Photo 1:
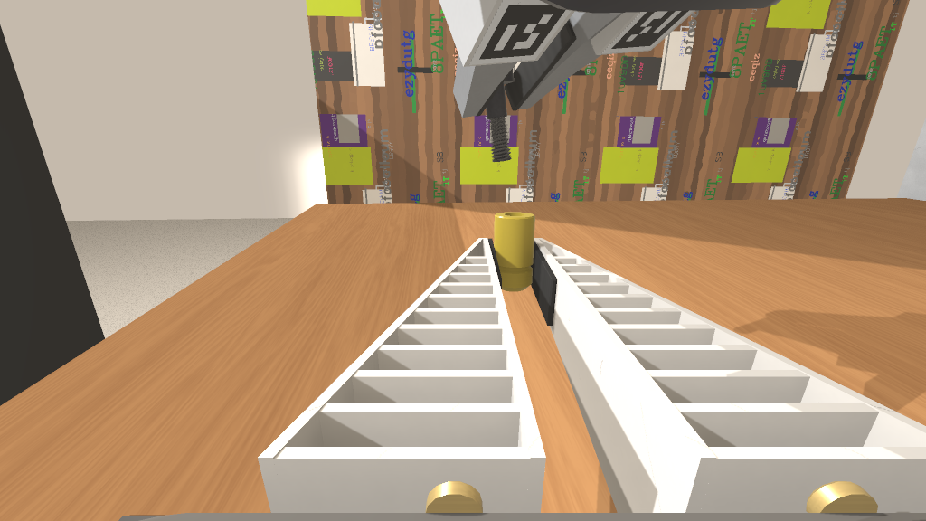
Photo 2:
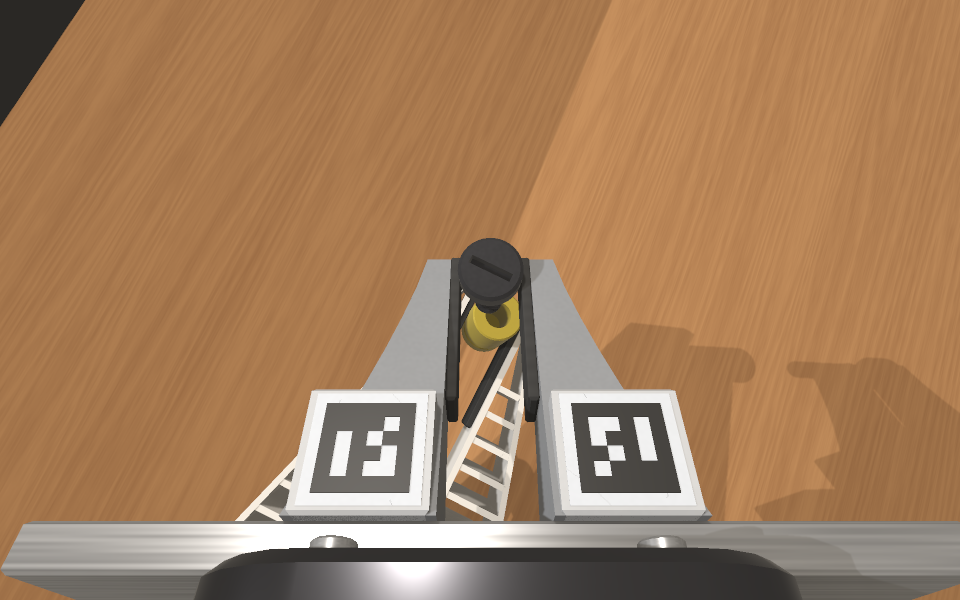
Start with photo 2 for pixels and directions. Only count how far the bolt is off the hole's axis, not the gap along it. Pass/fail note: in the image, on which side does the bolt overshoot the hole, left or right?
Left
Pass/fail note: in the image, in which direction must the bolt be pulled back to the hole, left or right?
Right
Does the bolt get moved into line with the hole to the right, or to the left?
right
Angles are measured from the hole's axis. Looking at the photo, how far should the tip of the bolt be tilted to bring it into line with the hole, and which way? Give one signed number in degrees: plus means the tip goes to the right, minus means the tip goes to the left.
-9.2°
